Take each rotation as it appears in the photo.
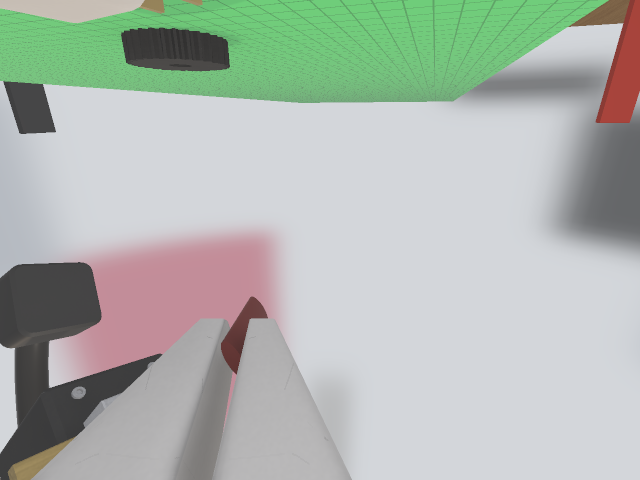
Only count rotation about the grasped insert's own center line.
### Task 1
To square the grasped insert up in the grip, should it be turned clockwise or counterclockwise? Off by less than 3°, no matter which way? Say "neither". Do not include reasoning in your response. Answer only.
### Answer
clockwise
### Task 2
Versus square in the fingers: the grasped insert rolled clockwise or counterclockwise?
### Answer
counterclockwise
